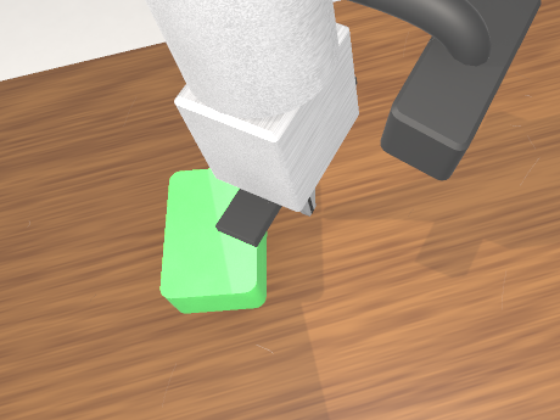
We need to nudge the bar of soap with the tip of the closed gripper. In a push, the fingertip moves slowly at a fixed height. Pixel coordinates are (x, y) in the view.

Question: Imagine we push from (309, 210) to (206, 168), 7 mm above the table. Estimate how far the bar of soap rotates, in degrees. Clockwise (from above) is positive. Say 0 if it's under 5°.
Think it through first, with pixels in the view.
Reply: In the view, it goes mostly left.
The center of mass is at (217, 238). Projected to the push's height, it's at (220, 242).
The push's line passes above the center of mass.
Pushing left, above the center of mass, turns it counterclockwise.
Answer: -35
